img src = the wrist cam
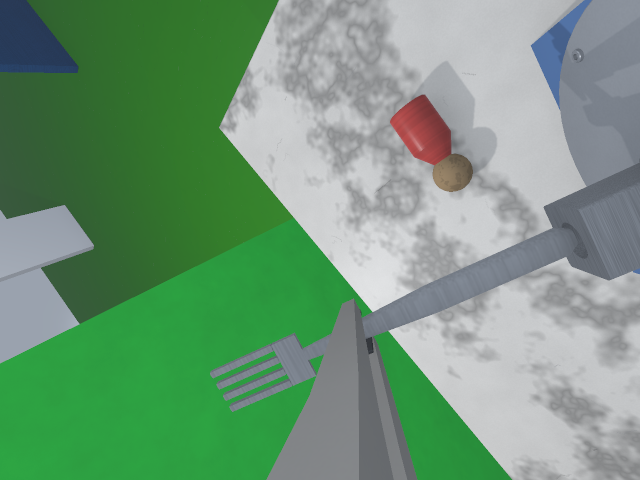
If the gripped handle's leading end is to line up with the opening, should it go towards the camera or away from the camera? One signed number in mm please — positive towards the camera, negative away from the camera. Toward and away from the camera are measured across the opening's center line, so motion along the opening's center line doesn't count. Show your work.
Leading end at [571, 236], opening at [574, 240]
Gap along the axis ≈ 0.3 mm
Pushed straight in, it lands at [572, 236]
Its miss has a component of 0.9 px towards the camera
Scale that way ≈ 1.31 px/mm
Offset = 0.9 / 1.31 = 0.7 mm
So: -0.7

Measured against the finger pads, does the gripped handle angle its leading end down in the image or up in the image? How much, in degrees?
1 deg down

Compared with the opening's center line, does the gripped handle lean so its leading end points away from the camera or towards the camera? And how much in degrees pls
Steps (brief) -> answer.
If it were straight, the gripped handle would be seen about 68° from end-on
It's seen about 65° from end-on
Its tail end leans 68 - 65 = 3° towards the camera, so its leading end points away from the camera
So: 3 deg away

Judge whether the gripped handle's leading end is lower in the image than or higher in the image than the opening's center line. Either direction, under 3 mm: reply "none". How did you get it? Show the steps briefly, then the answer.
Leading end at [571, 236], opening at [574, 240]
Gap along the axis ≈ 0.3 mm
Pushed straight in, it lands at [572, 236]
Its miss has a component of 4.6 px up in the image
Scale that way ≈ 3.08 px/mm
Offset = 4.6 / 3.08 = 1.5 mm
So: none

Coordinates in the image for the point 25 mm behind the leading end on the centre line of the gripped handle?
[502, 267]

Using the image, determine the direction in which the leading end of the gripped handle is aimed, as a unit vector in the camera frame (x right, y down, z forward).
[0.89, -0.44, -0.13]

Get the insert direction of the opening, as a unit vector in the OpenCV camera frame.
[0.88, -0.44, -0.18]

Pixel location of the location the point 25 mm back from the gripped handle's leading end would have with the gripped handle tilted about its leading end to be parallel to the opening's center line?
[501, 267]
